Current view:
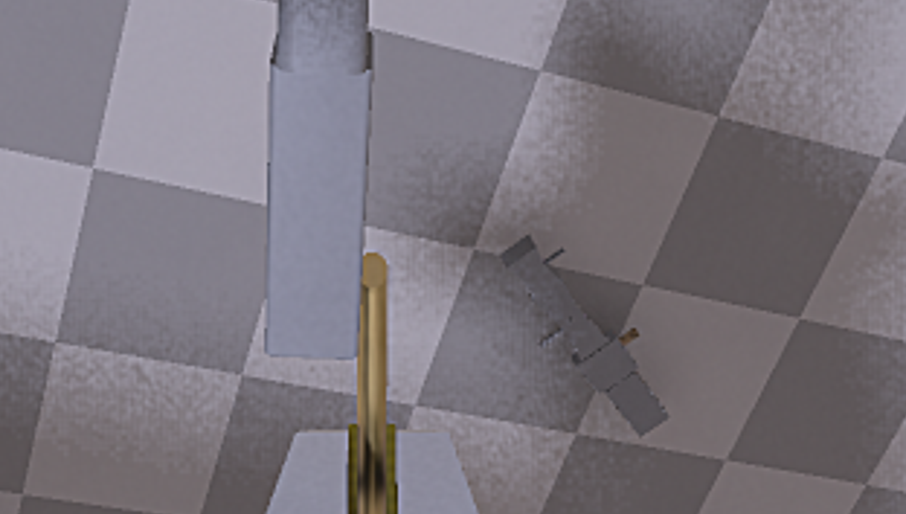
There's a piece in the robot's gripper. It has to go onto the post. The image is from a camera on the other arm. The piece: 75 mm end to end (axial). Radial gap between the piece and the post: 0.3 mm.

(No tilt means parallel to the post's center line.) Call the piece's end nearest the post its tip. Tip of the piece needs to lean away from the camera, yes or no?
Yes

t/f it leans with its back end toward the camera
false

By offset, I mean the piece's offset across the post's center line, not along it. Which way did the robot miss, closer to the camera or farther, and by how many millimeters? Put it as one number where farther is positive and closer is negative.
-13 mm

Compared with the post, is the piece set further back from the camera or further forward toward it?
Further forward

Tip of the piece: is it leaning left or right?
Left.

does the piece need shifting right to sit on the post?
yes

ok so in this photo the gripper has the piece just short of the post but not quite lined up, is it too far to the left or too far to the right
too far to the left
